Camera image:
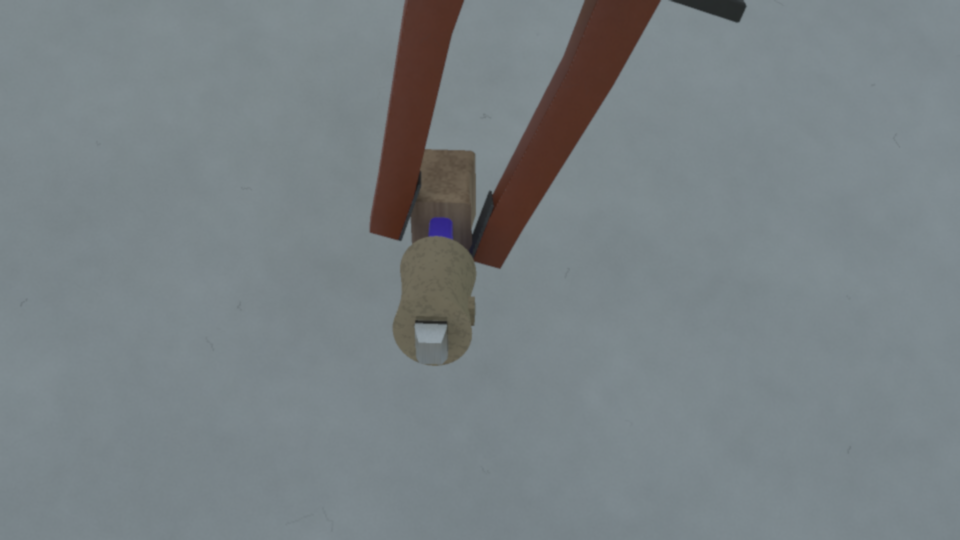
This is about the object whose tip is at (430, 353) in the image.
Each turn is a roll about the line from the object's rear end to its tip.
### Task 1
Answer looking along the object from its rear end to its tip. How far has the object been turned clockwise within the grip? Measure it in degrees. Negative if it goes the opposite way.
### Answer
+19
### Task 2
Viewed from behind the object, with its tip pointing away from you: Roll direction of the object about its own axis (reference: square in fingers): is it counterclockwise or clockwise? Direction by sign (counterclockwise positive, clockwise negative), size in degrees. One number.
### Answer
-19
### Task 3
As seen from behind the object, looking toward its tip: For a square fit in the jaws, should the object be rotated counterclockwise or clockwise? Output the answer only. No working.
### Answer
counterclockwise
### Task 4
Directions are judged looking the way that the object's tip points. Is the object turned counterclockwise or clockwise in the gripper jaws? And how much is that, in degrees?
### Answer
clockwise, 19 deg
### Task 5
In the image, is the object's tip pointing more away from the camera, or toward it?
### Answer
toward
